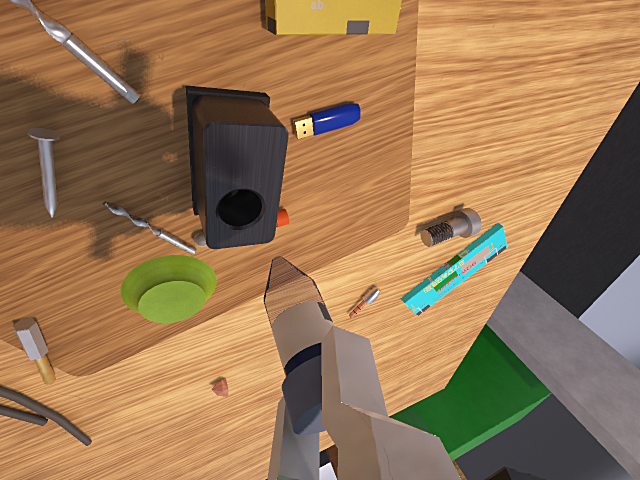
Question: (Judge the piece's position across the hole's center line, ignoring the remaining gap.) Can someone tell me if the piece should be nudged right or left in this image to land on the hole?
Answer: It should be nudged left.
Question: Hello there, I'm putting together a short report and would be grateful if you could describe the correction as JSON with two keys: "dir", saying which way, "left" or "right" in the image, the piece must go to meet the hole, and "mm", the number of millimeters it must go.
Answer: {"dir": "left", "mm": 7}
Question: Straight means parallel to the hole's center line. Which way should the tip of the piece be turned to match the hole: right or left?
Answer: Left
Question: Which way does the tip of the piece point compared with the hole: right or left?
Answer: Right
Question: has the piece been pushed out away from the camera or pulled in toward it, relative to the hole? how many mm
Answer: pushed out away from the camera, 5 mm
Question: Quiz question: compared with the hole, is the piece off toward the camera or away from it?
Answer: Away from it
